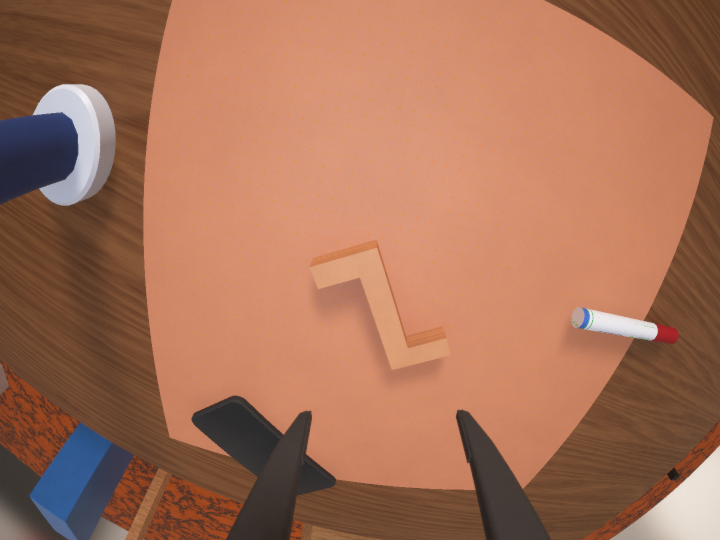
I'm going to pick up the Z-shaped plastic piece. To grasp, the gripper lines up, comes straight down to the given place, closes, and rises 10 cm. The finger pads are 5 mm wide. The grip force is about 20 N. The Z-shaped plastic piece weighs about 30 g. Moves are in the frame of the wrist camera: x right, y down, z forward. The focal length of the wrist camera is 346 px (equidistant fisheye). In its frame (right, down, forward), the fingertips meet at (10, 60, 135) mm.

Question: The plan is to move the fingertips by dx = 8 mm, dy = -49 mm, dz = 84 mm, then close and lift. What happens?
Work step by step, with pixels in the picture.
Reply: Open fingertips: (341, 288) and (436, 288)
Their height above the table: 8 mm
Way in: clear.
The fingers overlap it by 7 mm from their tips.
Width at the pads: 16 mm
Once gripped, the pads press on it about 10° from head-on.
Weight: about 30 g
Center of mass: (384, 309), 16 mm horizontally from the middle of where it's gripped
The pads can hold that.
Answer: It's held firmly, and lifts cleanly.

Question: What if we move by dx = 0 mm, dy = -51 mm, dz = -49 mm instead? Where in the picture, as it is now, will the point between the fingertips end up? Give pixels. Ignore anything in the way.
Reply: (401, 306)

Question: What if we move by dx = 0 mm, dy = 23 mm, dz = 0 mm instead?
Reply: (383, 460)
